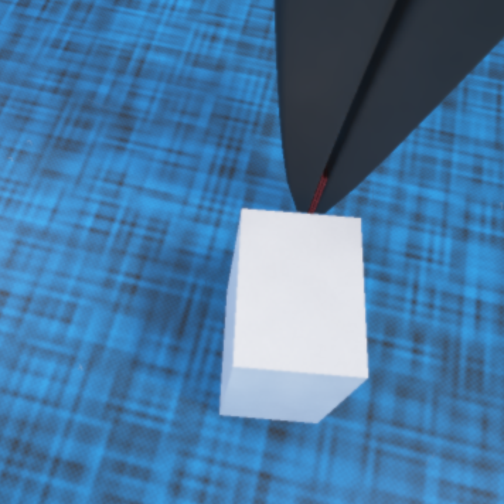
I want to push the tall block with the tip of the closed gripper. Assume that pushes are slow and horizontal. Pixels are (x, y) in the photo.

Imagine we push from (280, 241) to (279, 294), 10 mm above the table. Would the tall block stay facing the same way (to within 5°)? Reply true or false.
true
